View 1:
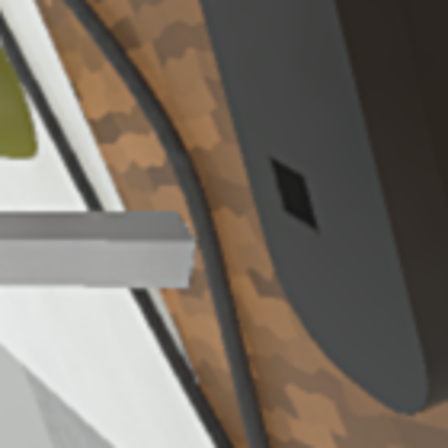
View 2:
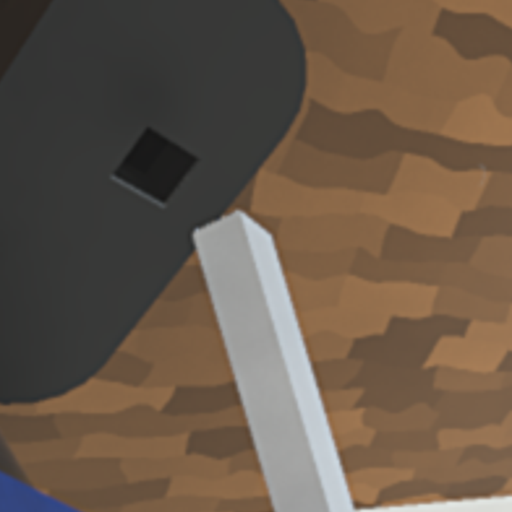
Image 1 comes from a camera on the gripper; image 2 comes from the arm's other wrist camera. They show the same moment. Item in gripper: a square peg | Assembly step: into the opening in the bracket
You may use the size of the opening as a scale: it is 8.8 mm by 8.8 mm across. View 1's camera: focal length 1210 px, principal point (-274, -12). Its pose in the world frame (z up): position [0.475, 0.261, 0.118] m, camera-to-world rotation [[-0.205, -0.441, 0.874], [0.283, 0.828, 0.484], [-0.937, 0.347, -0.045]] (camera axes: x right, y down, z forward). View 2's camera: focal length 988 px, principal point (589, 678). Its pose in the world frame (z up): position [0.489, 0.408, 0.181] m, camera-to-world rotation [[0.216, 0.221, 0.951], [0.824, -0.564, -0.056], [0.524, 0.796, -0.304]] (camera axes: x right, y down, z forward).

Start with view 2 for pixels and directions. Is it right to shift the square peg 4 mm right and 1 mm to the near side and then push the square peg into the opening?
Not yet. That move goes the wrong way. Tilt the square peg's tail end 15° right and 15° to the near side, pivoting on its tip. Twist it 11° counterclockwise, as seen from its tail end. Shift the square peg 4 mm left and 1 mm to the near side. Then push it straight in.
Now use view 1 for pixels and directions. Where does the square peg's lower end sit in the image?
(185, 248)
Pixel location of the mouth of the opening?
(293, 194)
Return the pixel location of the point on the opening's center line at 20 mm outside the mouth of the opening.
(162, 245)
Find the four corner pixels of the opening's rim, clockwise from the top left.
(268, 156), (303, 177), (318, 233), (282, 211)
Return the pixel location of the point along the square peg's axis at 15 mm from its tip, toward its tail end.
(80, 248)
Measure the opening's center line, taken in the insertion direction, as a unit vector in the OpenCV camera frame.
[0.94, -0.35, 0.04]
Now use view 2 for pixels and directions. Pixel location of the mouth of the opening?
(156, 168)
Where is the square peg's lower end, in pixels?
(231, 231)
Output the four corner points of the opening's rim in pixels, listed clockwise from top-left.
(148, 128), (198, 160), (164, 205), (112, 176)
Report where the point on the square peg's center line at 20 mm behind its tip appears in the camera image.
(270, 362)
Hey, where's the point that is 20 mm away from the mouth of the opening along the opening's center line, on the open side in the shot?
(213, 259)
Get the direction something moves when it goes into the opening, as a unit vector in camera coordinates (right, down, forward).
[-0.52, -0.80, 0.30]
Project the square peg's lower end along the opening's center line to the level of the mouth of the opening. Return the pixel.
(186, 160)
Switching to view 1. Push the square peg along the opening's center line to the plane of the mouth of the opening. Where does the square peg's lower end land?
(287, 208)
